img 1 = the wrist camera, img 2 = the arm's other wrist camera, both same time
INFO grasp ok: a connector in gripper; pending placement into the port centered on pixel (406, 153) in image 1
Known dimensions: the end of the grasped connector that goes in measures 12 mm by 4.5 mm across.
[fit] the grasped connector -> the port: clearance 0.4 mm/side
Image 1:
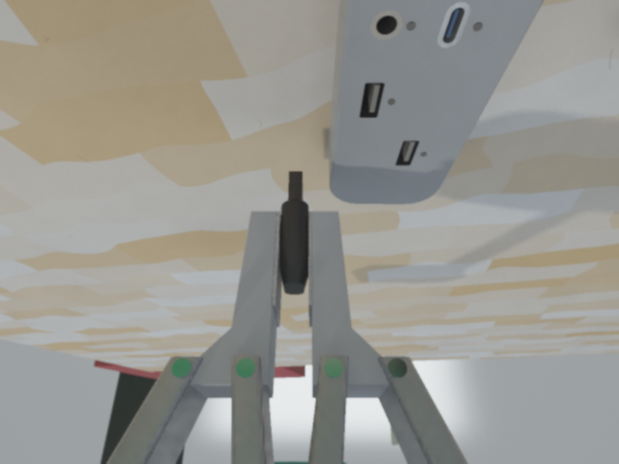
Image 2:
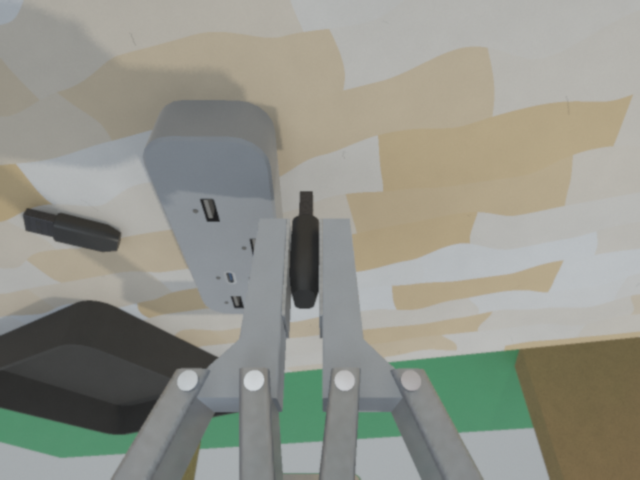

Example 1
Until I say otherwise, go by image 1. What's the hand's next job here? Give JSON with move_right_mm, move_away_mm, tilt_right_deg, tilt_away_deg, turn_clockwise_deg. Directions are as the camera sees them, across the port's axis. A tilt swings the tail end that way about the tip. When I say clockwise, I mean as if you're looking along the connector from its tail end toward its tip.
{"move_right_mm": 37.0, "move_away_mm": -4.4, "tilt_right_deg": 0, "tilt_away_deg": 0, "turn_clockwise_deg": 1}
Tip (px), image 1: [296, 181]
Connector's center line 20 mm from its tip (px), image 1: [295, 233]
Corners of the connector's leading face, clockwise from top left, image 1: [288, 170], [302, 170], [303, 190], [290, 190]
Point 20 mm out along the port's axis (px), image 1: [414, 206]
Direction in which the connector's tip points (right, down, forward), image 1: [0.00, -0.89, 0.46]
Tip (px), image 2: [306, 203]
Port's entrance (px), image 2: [210, 210]
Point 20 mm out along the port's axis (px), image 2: [200, 254]
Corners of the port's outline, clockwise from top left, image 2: [199, 198], [214, 198], [220, 222], [206, 222]
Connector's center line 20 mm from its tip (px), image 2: [305, 249]
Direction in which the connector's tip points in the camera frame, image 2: [0.00, -0.78, 0.62]
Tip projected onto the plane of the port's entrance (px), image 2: [307, 193]
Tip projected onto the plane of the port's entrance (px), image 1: [296, 169]
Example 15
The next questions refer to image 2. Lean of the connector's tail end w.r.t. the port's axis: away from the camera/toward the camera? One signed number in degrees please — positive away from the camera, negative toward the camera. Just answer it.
0
